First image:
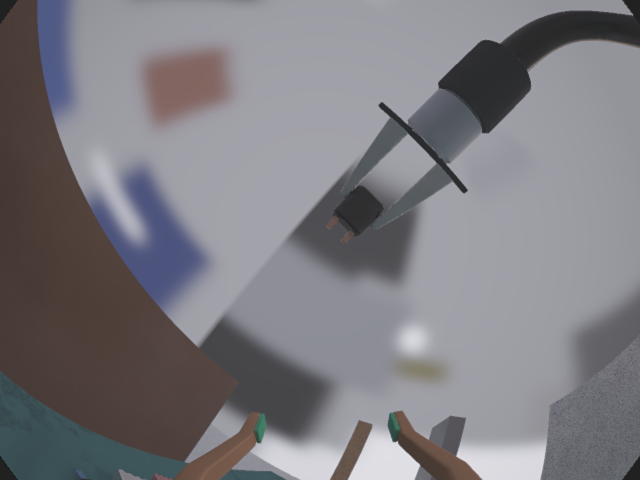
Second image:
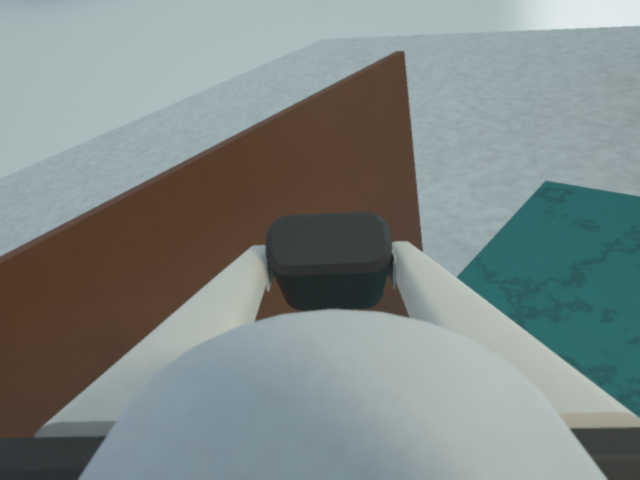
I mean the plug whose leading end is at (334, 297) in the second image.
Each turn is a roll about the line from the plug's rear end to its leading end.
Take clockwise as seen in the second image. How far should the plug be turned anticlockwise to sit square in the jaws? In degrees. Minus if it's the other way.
0
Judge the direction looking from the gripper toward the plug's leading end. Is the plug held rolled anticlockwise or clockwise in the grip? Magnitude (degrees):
0°
